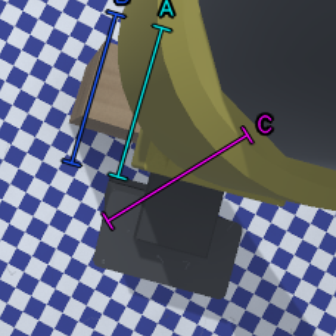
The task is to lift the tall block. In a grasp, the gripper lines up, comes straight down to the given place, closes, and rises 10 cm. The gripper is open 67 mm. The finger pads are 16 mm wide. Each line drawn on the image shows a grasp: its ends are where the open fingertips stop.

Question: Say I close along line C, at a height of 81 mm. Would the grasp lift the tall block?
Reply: No
